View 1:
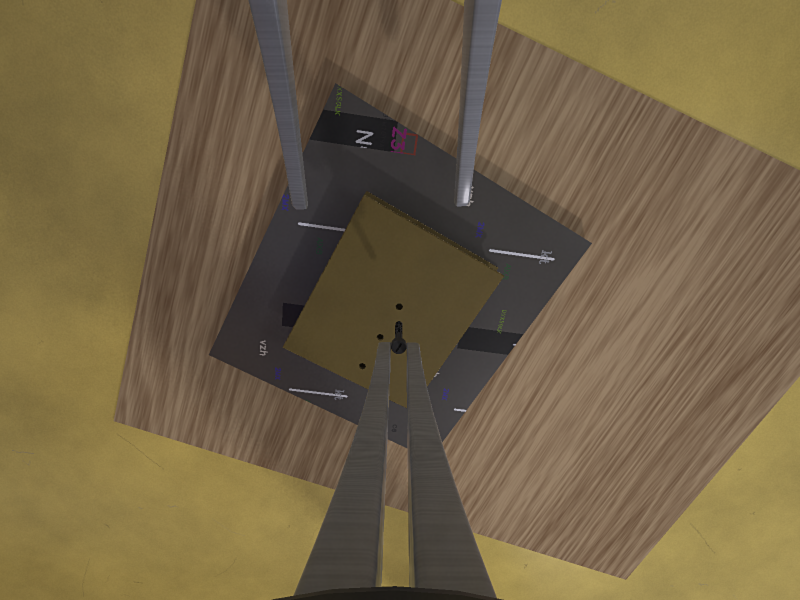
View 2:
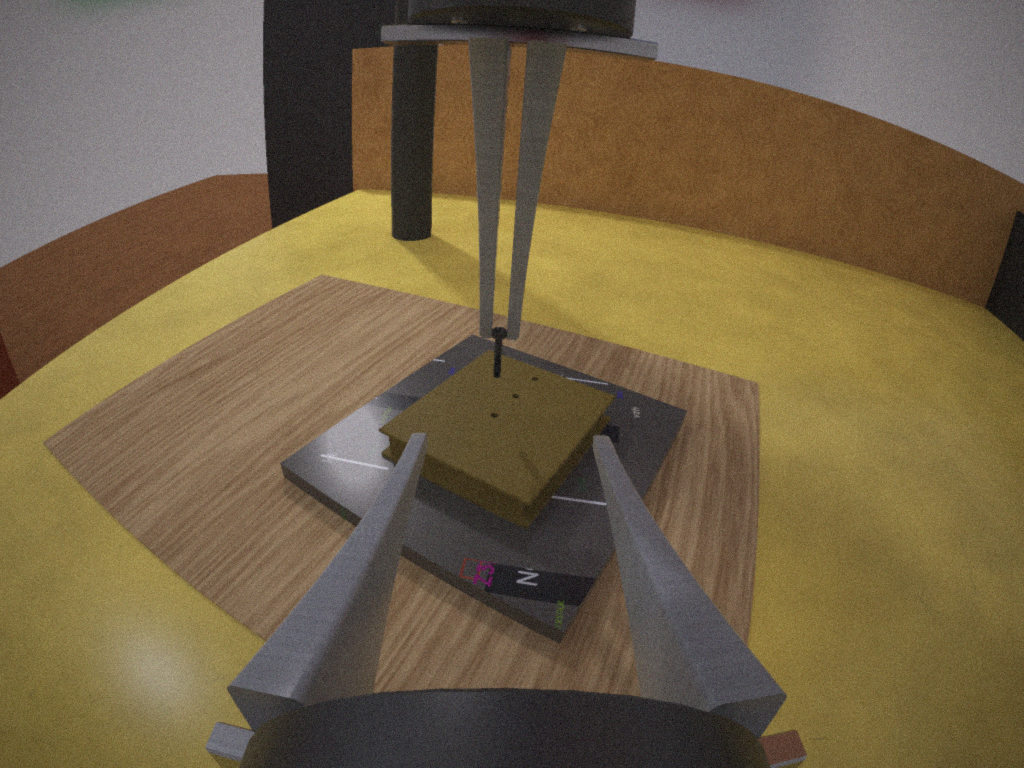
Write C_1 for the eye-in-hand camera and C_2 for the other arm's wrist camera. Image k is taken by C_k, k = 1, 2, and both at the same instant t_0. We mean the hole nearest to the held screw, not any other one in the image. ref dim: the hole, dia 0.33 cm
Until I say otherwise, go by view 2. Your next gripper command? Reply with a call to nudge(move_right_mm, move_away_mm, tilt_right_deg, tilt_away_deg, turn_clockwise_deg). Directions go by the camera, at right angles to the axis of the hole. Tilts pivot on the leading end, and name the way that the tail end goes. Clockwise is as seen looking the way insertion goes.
nudge(0.0, 0.0, 0, 0, 0)
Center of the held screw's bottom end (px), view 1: (398, 324)
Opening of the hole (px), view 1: (399, 306)
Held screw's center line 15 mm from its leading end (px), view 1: (398, 340)
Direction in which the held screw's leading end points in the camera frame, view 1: [0.00, -0.36, 0.93]
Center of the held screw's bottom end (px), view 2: (496, 376)
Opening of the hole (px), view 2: (494, 415)
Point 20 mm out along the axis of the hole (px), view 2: (496, 374)
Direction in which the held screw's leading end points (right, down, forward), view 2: [-0.06, 0.84, 0.54]
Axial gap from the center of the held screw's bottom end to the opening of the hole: 19.3 mm
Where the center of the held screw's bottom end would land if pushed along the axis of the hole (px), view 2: (494, 415)
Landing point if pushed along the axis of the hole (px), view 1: (399, 306)
